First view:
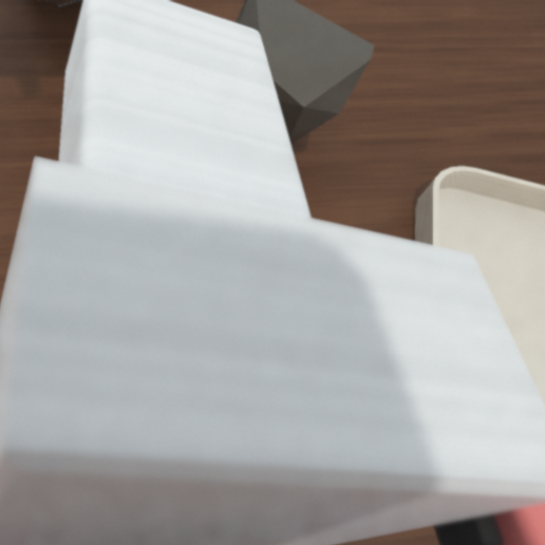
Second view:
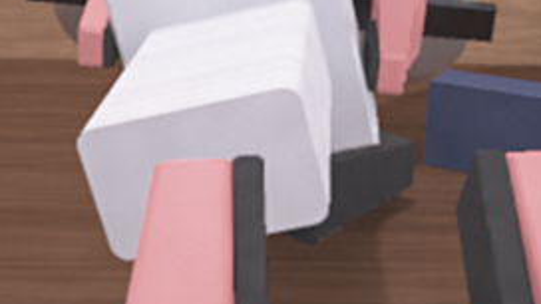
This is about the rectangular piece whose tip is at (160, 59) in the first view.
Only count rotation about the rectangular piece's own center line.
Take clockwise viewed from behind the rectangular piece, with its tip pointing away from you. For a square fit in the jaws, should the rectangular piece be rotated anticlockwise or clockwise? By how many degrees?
18.4° anticlockwise
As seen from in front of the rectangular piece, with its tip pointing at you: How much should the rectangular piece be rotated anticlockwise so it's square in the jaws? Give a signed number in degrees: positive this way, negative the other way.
-18.4
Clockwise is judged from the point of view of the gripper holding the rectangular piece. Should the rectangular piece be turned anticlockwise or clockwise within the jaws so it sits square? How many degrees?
18.4° anticlockwise
